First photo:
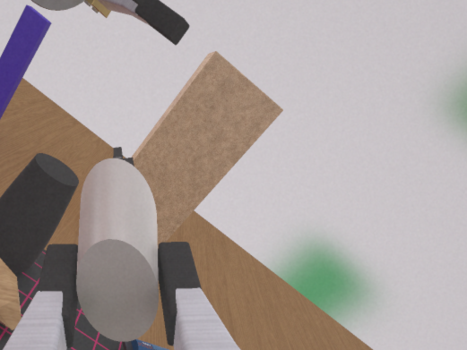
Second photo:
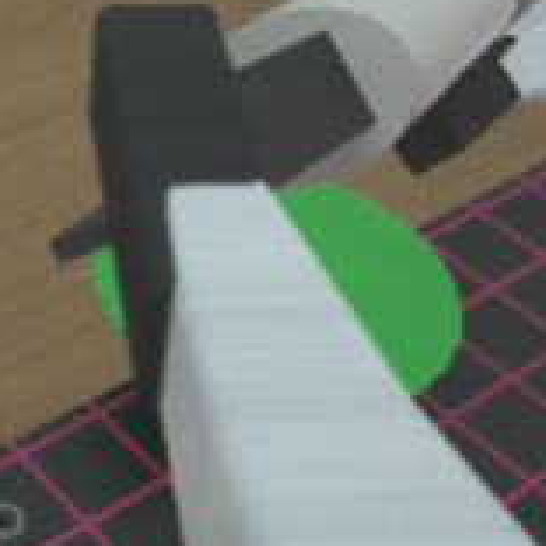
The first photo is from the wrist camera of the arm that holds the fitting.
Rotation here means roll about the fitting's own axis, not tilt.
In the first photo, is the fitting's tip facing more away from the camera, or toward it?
Away
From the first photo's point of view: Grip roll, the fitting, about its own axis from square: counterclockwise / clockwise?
Counterclockwise
